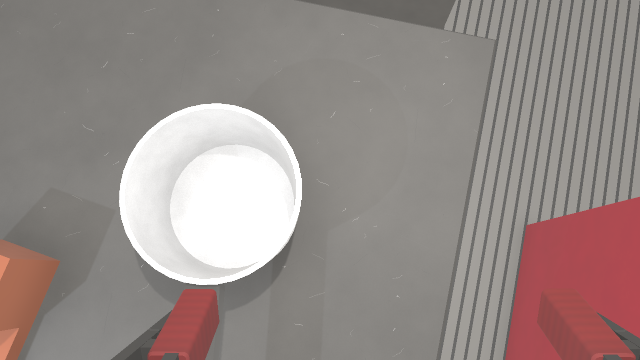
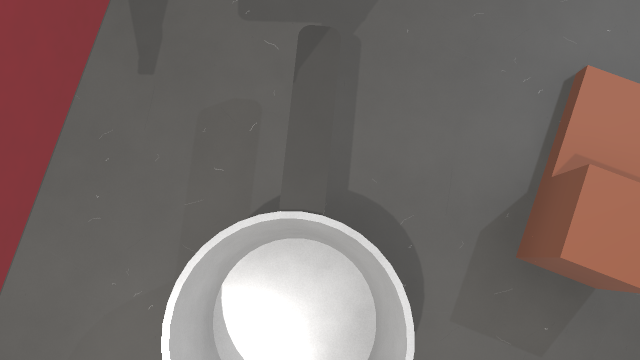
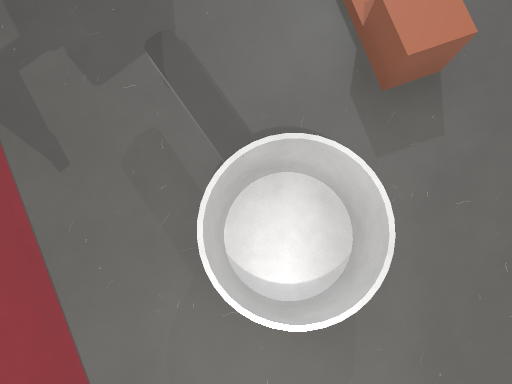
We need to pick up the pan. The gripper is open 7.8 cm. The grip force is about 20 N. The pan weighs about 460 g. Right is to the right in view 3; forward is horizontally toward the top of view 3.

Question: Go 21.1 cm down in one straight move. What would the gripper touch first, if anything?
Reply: Nothing
